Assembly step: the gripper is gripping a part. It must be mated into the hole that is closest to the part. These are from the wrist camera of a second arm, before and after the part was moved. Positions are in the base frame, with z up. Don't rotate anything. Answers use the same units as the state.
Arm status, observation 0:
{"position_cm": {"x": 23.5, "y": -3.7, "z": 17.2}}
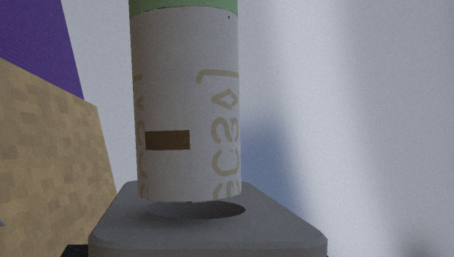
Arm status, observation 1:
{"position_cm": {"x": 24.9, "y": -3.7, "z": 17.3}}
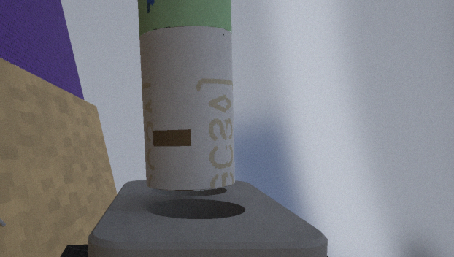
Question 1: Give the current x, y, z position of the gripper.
{"x": 24.9, "y": -3.7, "z": 17.3}

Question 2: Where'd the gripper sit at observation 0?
{"x": 23.5, "y": -3.7, "z": 17.2}
